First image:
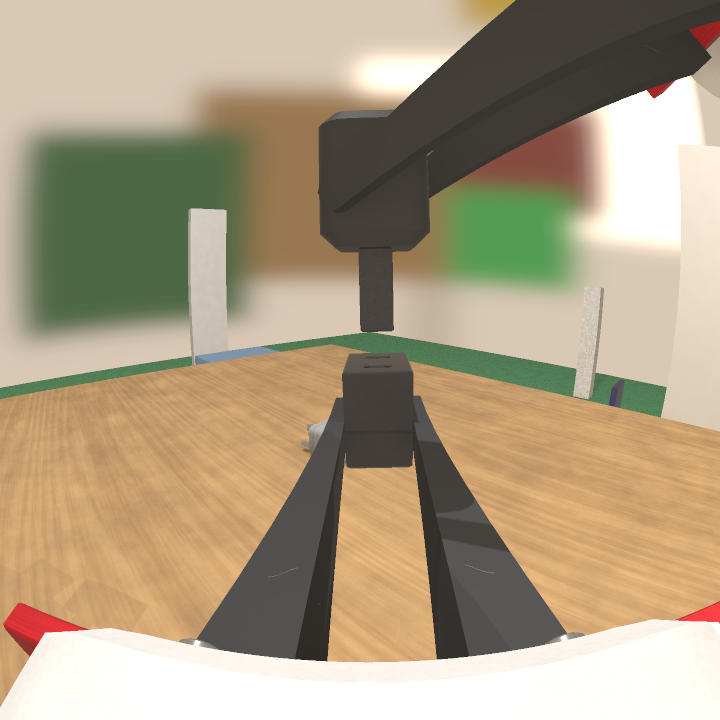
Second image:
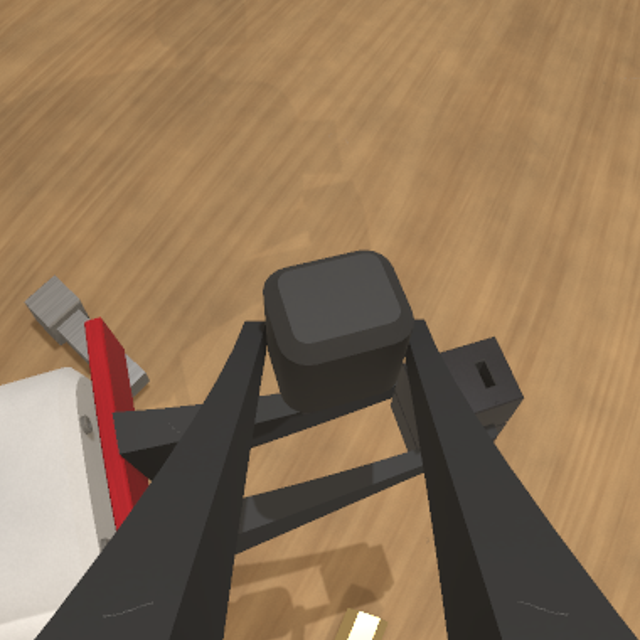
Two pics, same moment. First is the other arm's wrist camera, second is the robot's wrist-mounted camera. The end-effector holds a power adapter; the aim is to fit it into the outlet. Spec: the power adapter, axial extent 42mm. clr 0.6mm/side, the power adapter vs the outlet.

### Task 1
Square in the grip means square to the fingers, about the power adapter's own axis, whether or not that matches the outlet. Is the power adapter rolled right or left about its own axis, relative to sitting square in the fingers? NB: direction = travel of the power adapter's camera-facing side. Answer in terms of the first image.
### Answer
Right
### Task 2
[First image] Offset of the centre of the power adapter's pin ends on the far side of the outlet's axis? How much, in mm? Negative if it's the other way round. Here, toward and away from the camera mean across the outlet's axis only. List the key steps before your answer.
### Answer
The first image: tip at (376, 327), outlet at (377, 361)
The second image: tip at (329, 395), outlet at (463, 380)
Let g be the gap along the axis, d the offset away from the first image's camera, and s the offset to the right in the first image
s ≈ 0.1 mm
In the first image it looks 7.0 mm out along the axis: 0.98 g + 0.22 d = 7.0
In the second image it looks -25.9 mm across the axis (right is positive): 0.7 d + 0.72 s = -25.9
Solving: g = 15.5 mm, d = -37.1 mm
Answer: -37.1
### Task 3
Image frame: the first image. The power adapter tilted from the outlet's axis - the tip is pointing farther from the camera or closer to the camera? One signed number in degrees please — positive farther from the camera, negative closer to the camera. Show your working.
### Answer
Tip at (376, 327)
30 mm back along its center line: (373, 182)
If it were straight, that would be at (373, 182)
The difference has a component of 0.1 px farther from the camera
At about 1.08 px/mm, that's 0.1 / 1.08 = 0.1 mm
Its rear end leans asin(0.1 / 30) = 0° that way
Answer: 0
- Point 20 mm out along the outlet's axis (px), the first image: (375, 295)
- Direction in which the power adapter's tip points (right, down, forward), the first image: [0.02, 0.97, 0.22]
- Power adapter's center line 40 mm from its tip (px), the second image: (338, 303)
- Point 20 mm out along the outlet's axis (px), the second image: (481, 343)
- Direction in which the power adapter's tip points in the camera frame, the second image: [-0.02, 0.59, 0.81]
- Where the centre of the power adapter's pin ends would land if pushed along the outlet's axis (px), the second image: (327, 420)
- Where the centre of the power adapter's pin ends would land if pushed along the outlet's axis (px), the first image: (378, 398)
